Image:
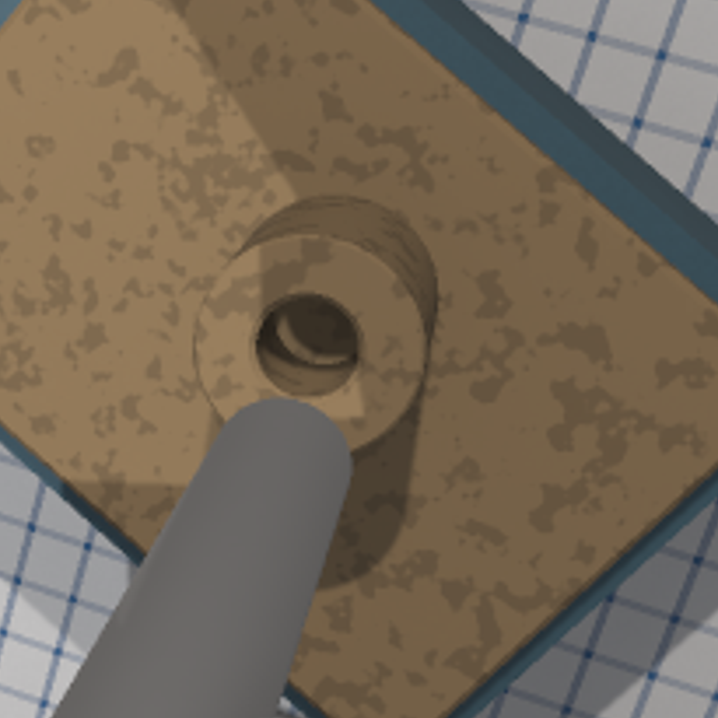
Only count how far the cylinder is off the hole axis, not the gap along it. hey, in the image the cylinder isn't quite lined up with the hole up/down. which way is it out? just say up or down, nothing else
up

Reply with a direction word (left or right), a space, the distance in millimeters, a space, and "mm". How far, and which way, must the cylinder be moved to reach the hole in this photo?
left 6.5 mm

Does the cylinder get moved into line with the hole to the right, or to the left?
left
